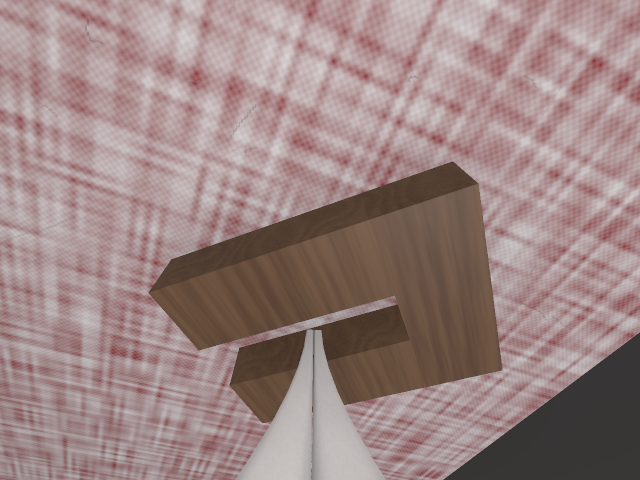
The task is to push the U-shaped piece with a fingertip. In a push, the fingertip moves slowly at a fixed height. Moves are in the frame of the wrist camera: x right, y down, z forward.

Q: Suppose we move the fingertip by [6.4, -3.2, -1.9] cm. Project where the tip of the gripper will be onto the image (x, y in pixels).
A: [528, 250]

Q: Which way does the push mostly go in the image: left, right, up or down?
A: right

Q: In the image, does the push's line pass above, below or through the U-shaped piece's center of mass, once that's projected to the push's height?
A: Through it

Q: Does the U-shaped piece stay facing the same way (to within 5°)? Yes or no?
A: Yes
